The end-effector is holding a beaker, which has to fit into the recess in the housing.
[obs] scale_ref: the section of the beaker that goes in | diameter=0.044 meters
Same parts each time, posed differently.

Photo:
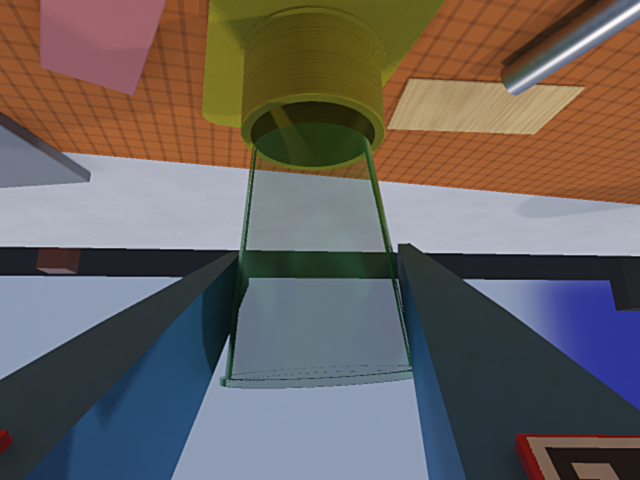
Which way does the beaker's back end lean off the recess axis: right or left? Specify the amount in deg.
2 deg right

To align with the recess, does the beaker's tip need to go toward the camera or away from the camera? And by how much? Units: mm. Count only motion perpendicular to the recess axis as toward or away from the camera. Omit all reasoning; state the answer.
2.8 mm away

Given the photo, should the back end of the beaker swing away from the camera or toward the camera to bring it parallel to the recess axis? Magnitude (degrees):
2 deg toward

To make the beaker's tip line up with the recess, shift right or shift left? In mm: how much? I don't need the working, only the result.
0.7 mm right

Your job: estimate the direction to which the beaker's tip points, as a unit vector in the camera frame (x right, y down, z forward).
[-0.05, -0.97, 0.26]

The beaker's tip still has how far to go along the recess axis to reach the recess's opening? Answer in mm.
8.1 mm

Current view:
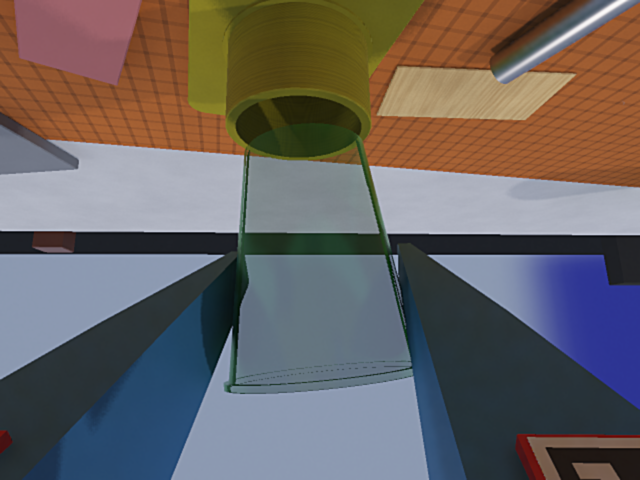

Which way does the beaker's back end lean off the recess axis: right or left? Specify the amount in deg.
4 deg right

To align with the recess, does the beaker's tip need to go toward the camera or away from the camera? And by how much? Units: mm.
2.1 mm away

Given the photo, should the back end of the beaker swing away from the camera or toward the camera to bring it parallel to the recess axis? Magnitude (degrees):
1 deg away

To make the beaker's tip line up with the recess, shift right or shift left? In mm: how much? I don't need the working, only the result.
1.9 mm left

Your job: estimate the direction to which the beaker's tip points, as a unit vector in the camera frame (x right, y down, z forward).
[-0.09, -0.97, 0.24]

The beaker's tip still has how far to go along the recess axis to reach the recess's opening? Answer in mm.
10.5 mm

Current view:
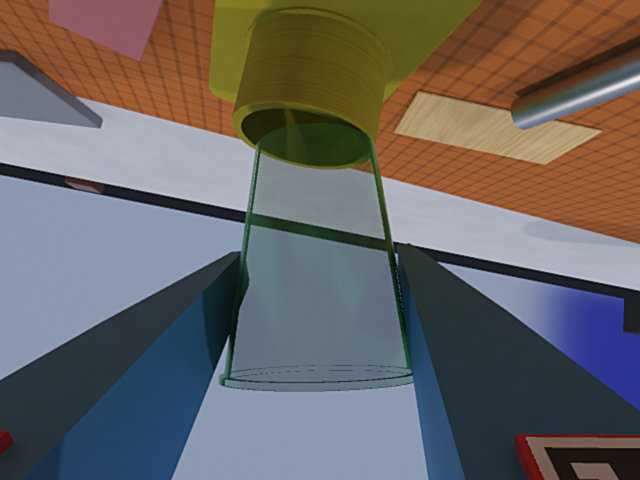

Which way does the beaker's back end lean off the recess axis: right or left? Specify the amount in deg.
11 deg right

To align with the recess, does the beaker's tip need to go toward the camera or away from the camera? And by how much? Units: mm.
4.5 mm away

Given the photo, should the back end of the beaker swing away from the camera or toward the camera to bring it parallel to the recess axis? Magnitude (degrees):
3 deg away

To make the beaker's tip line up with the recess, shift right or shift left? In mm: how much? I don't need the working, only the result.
5.5 mm left

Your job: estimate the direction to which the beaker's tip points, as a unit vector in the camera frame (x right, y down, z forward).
[-0.02, -0.97, 0.23]

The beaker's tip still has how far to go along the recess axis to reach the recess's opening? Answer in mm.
5.4 mm
